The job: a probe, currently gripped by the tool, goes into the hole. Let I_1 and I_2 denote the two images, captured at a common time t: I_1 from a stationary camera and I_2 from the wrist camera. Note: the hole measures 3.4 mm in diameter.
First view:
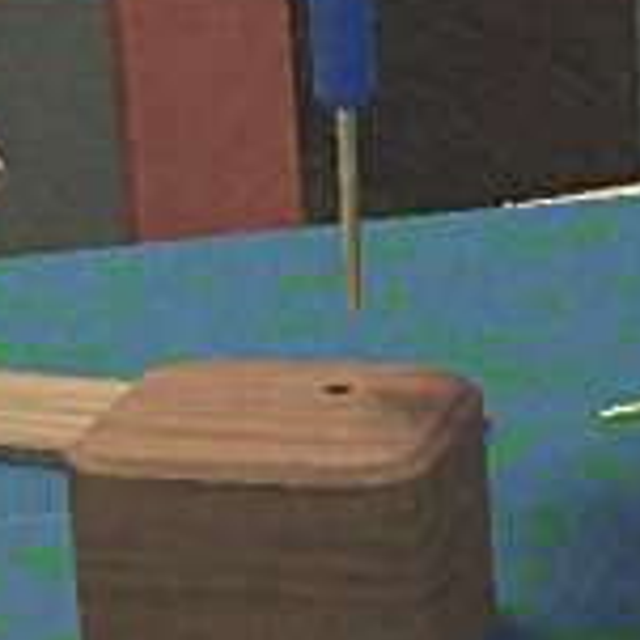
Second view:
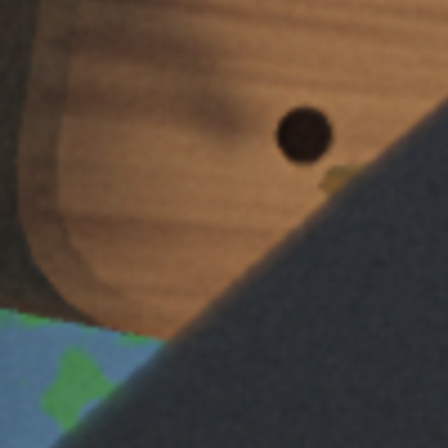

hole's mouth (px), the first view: (338, 388)
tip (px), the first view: (354, 316)
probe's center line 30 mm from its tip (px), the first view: (343, 73)
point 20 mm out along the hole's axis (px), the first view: (326, 227)
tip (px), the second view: (321, 185)
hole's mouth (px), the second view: (305, 134)
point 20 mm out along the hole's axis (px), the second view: (443, 127)
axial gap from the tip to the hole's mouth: 8 mm
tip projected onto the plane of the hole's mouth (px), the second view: (270, 185)
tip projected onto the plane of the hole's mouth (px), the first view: (359, 381)

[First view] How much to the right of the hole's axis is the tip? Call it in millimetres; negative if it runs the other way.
3

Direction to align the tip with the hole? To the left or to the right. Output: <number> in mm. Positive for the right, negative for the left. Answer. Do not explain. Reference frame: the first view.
-3

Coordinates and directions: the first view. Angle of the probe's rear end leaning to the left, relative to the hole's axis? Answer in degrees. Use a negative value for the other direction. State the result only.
-1

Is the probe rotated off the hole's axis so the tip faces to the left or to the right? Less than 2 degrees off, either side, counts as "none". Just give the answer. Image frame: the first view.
none

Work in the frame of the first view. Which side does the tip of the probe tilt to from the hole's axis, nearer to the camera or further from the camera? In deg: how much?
further, 2 degrees

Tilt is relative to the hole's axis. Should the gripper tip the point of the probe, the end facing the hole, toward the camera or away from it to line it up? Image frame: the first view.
Toward the camera

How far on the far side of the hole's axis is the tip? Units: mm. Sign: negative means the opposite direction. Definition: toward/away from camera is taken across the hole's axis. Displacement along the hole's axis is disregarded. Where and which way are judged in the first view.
3

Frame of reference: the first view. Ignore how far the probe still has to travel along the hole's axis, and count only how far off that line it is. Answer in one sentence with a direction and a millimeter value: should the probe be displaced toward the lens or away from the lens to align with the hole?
It should be displaced 3 mm toward the lens.
